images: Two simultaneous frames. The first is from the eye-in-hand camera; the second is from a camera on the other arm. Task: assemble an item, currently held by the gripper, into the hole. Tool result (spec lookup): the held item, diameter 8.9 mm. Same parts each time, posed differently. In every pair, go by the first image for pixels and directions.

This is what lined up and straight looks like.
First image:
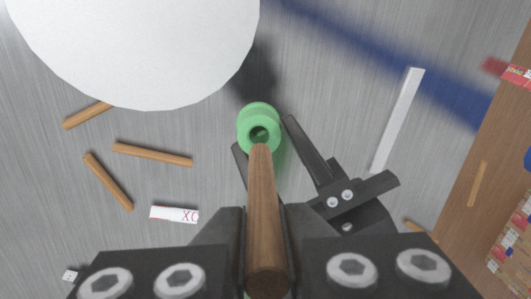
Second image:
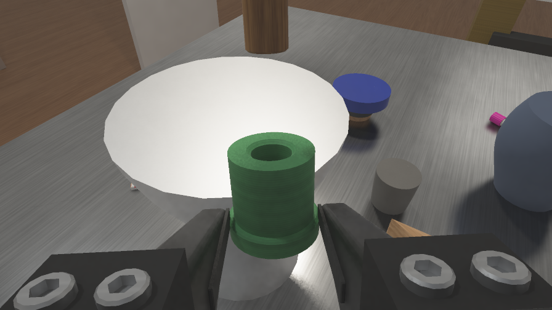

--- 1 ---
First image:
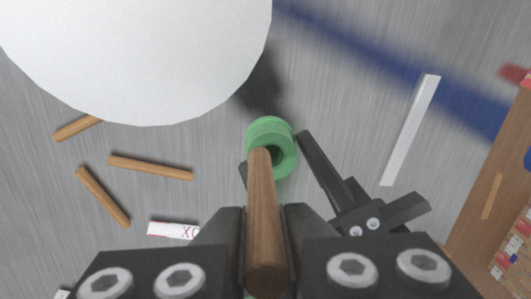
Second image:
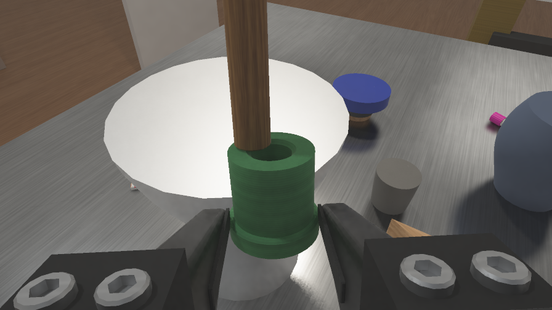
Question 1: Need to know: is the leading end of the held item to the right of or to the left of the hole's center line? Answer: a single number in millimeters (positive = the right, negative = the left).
-5.1
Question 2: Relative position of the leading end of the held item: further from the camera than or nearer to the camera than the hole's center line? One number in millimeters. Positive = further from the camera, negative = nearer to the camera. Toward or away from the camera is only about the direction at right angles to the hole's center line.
-0.8
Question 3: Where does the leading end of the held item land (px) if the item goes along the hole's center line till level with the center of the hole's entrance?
(259, 156)
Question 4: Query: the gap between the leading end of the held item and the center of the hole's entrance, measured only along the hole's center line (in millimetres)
0.2 mm

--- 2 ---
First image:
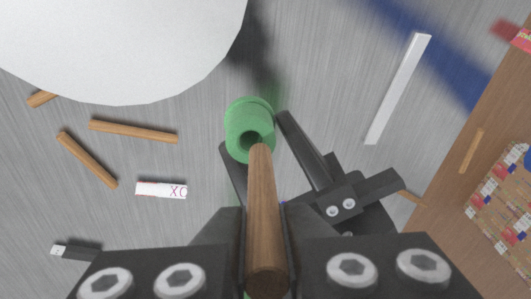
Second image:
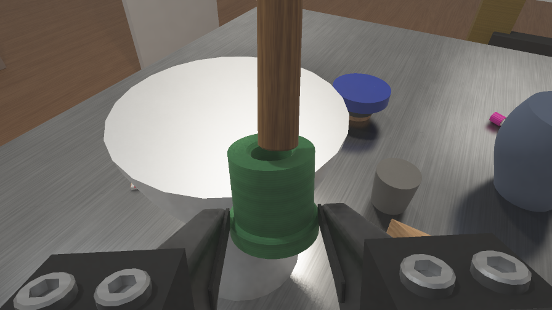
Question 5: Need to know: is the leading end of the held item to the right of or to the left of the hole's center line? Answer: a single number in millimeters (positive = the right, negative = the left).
3.3
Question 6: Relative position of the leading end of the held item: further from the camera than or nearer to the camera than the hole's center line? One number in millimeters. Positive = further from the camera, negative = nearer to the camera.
3.6
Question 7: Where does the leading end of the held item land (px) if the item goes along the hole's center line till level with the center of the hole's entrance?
(259, 149)
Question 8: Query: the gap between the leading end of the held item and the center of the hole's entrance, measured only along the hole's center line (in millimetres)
3.0 mm

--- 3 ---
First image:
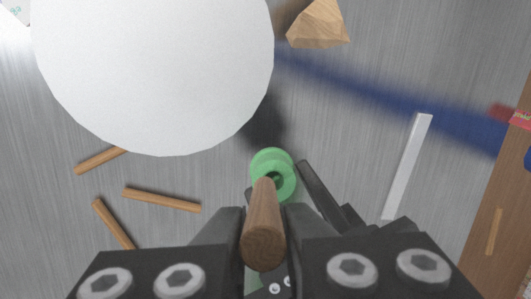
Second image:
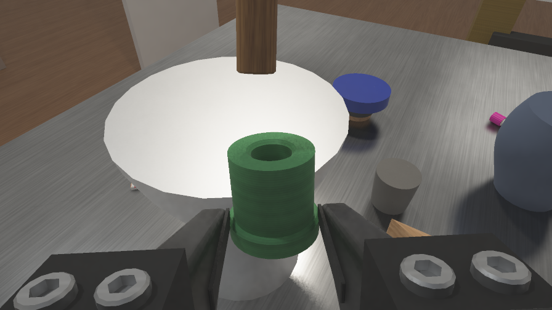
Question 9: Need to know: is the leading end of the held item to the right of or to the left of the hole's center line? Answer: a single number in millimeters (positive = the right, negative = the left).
-4.4
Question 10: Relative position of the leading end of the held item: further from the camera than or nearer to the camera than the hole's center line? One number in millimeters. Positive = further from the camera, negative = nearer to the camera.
-3.5
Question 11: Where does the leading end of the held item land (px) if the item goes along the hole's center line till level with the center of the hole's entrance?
(263, 175)
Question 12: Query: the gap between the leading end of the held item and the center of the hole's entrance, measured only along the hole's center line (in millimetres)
17.0 mm

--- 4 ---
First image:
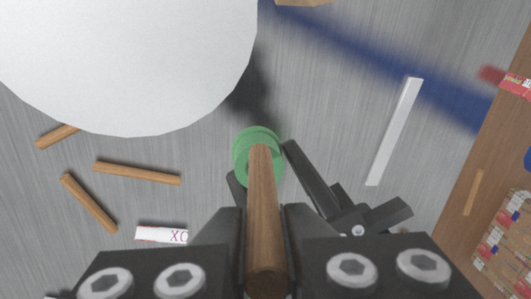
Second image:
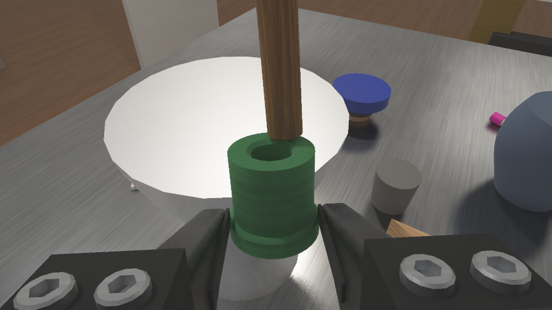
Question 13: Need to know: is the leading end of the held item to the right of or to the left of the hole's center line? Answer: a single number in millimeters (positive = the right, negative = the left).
1.4
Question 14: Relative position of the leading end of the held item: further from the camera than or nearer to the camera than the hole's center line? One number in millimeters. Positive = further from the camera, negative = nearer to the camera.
-7.0
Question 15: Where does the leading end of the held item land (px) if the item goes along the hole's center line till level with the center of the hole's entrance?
(259, 152)
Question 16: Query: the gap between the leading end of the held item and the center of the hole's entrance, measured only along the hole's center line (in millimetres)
1.0 mm
